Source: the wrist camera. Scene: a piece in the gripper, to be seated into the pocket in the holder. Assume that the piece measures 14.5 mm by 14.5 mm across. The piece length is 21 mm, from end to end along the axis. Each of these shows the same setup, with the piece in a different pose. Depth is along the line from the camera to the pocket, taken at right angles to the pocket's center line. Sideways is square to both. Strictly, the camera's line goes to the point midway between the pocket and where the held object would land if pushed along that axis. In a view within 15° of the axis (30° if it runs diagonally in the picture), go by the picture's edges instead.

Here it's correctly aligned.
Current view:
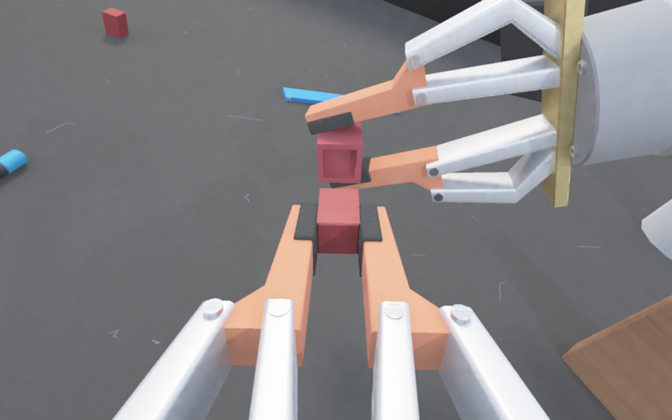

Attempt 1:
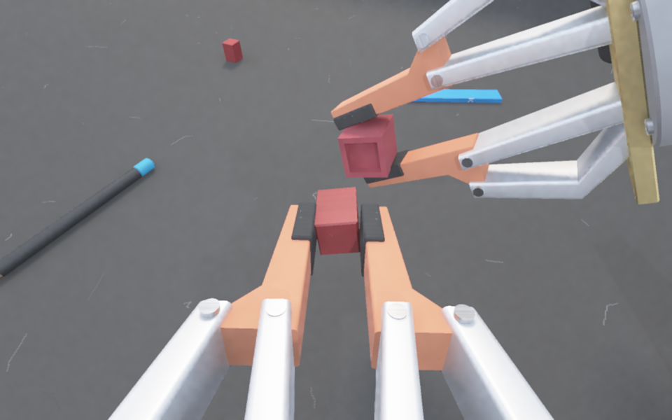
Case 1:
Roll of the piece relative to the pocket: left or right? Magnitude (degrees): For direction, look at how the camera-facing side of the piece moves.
right, 5°

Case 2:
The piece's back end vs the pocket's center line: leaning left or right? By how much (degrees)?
right, 16°

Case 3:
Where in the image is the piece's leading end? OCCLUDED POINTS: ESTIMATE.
[338, 203]

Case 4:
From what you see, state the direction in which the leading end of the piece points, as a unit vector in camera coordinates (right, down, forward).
[0.02, -0.62, 0.79]

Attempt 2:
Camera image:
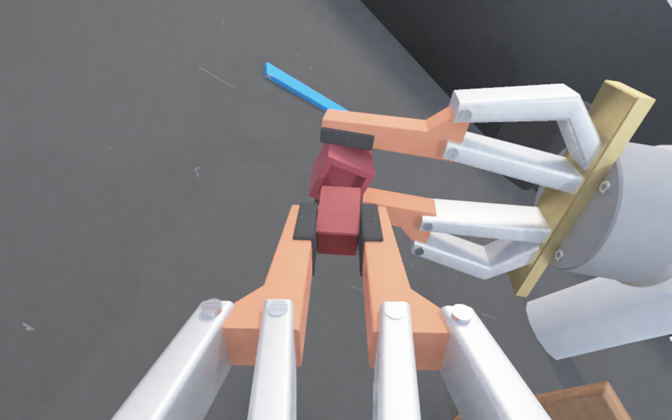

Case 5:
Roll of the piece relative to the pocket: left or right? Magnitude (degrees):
left, 24°

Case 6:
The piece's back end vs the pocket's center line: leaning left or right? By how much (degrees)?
left, 3°

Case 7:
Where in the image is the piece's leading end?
[340, 198]

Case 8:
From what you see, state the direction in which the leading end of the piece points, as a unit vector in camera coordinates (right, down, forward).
[0.07, -0.79, 0.60]

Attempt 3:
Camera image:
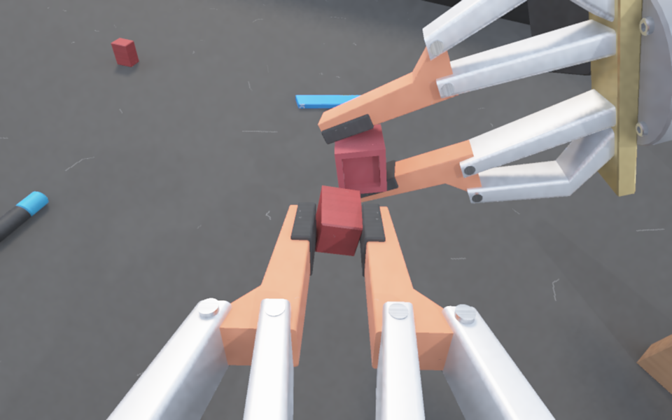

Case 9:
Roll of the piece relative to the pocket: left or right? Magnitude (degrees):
right, 18°

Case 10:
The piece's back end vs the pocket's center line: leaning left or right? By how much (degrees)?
right, 2°

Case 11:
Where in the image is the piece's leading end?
[337, 201]

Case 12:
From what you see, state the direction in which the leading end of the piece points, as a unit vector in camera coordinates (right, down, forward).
[-0.02, -0.66, 0.75]

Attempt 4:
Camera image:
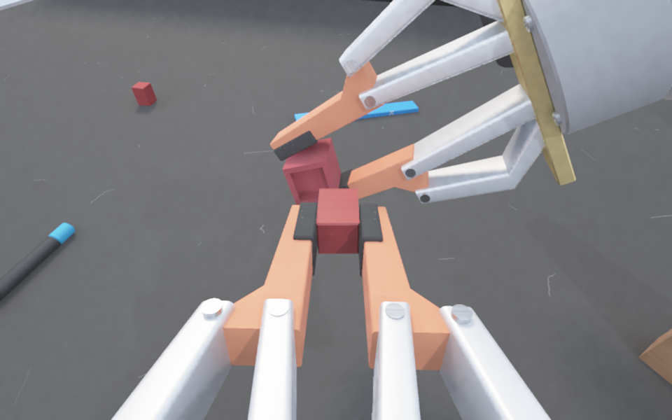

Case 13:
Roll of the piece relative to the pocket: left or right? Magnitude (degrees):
right, 13°

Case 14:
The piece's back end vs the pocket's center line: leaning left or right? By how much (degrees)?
right, 3°

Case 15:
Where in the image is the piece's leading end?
[338, 203]

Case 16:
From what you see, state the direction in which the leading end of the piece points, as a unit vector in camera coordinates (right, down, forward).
[0.02, -0.62, 0.79]

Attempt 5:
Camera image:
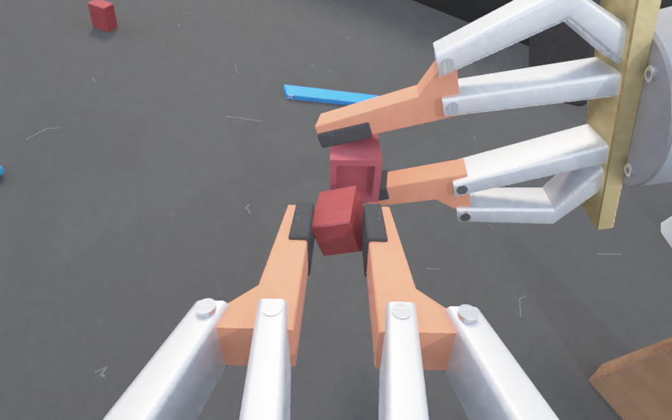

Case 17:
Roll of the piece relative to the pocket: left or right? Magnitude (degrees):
left, 19°

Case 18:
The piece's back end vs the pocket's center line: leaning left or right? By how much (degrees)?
left, 8°

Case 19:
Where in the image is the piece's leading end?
[343, 202]

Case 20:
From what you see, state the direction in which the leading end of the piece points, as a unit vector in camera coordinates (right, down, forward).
[0.14, -0.63, 0.77]
